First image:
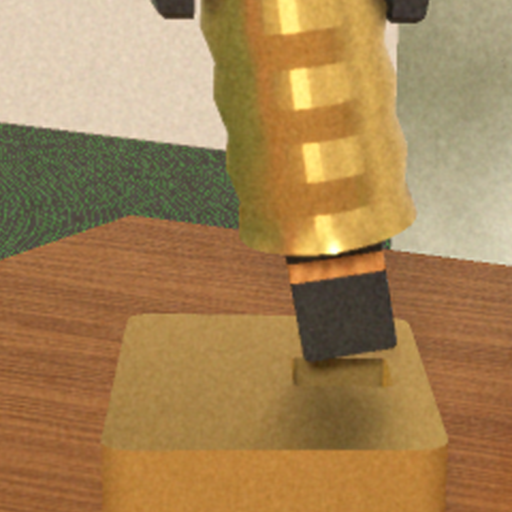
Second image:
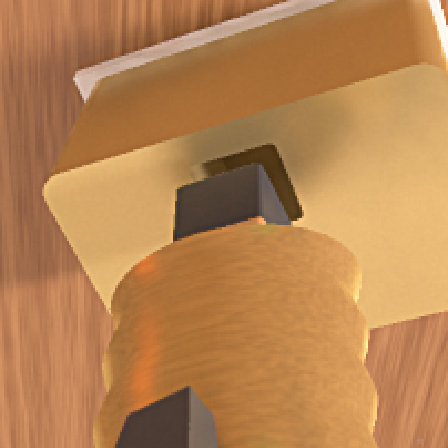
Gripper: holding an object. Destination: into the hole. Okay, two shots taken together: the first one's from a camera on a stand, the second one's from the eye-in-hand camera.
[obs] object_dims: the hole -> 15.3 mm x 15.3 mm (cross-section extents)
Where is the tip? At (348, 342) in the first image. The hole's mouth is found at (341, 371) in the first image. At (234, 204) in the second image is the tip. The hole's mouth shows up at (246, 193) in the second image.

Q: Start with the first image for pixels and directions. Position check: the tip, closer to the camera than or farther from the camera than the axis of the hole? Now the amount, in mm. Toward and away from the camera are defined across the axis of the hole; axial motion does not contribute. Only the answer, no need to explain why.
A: 1.4 mm farther
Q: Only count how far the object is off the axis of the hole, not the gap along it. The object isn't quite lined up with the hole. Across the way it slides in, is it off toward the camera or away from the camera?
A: away
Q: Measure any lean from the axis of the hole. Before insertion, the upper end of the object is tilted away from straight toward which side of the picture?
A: Left
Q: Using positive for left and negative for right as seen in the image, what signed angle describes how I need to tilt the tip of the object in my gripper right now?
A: 10°
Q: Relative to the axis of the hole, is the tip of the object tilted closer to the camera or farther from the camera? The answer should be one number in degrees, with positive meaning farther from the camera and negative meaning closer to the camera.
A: 2
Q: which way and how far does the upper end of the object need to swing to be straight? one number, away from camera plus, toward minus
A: +2°
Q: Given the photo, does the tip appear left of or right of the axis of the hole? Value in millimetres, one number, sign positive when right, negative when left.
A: 1.0
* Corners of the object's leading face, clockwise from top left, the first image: (302, 336), (387, 322), (396, 348), (306, 362)
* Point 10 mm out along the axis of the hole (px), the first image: (342, 311)
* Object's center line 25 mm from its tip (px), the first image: (323, 189)
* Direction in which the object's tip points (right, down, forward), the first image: [0.09, 0.93, 0.36]
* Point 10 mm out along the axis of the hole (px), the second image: (242, 227)
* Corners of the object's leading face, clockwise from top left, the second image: (177, 187), (259, 161), (289, 222), (212, 245)
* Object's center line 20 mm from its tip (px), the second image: (234, 298)
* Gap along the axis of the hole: 4.6 mm
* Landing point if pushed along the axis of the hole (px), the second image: (237, 189)
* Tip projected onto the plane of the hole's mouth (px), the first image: (347, 369)
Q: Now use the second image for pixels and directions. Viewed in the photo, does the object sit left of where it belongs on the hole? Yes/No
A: Yes
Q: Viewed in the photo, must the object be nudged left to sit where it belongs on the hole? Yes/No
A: No
